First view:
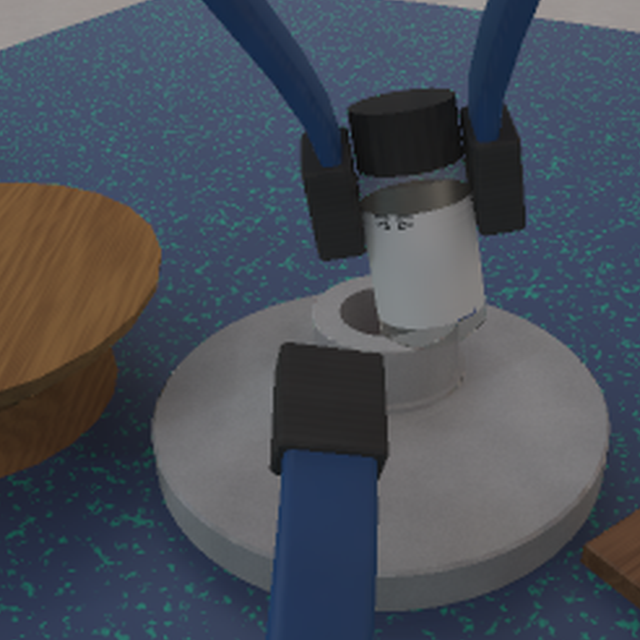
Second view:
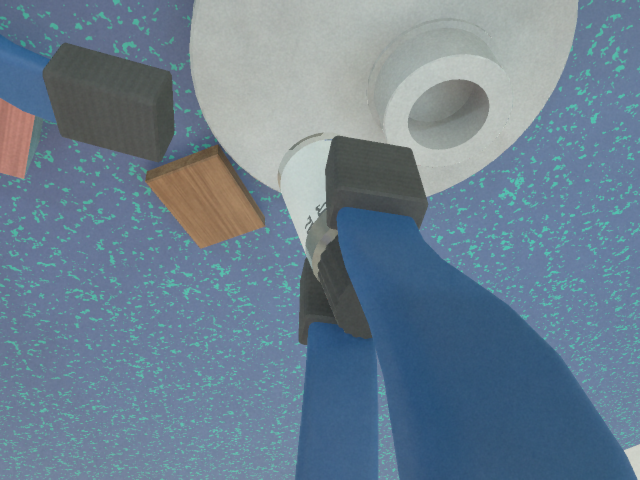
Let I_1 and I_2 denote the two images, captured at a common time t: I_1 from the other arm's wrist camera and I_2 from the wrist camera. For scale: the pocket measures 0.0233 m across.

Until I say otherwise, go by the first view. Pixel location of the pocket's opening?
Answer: [385, 310]
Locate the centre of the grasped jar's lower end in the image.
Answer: [434, 328]
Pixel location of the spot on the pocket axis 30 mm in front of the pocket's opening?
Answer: [385, 202]
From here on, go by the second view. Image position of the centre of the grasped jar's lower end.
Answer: [318, 167]
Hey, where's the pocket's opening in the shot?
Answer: [448, 116]
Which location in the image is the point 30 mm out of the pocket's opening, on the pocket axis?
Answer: [481, 185]
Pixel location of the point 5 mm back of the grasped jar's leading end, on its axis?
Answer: [323, 178]
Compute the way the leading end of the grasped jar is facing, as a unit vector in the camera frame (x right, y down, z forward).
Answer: [-0.28, -0.62, 0.73]
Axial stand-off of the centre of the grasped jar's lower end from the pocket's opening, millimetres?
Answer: 19.1 mm
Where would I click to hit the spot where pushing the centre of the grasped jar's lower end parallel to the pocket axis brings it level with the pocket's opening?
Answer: [311, 124]
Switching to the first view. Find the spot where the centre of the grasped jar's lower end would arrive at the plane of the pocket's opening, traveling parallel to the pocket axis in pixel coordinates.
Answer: [431, 402]
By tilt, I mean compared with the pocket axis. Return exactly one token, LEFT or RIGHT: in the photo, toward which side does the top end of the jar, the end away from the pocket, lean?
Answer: LEFT
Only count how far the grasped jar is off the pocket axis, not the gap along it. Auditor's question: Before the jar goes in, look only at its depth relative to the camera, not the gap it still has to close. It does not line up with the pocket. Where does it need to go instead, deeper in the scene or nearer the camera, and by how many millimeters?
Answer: Deeper in the scene, 37.4 mm
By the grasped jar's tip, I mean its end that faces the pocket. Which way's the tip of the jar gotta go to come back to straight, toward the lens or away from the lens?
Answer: Away
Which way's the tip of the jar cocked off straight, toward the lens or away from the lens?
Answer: Toward
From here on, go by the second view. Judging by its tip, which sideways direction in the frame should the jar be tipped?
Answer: Right
